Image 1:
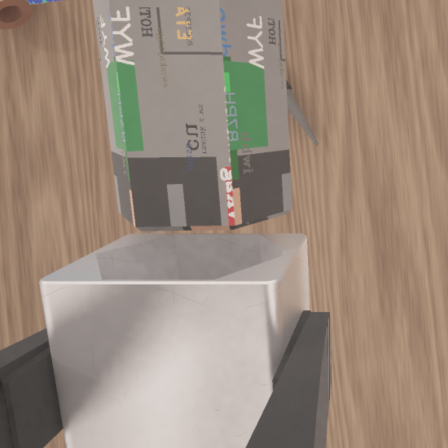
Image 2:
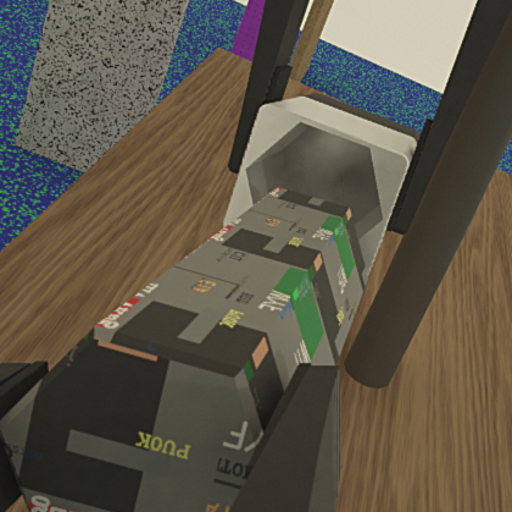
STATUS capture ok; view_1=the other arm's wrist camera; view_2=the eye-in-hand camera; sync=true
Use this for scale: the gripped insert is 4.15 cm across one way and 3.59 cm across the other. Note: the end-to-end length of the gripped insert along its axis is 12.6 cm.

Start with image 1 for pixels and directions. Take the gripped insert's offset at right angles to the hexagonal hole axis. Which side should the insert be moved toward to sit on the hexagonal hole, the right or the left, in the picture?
left

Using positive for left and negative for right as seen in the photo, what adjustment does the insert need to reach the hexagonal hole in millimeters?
+3.9 mm

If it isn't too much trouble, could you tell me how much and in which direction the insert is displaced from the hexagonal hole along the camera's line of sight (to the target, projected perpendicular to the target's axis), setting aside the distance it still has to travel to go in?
17.3 mm away from the camera

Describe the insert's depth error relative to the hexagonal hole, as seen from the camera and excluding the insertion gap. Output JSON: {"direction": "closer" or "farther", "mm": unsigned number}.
{"direction": "farther", "mm": 17.3}

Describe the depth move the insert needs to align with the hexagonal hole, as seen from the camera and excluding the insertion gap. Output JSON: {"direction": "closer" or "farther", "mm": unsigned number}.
{"direction": "closer", "mm": 17.3}
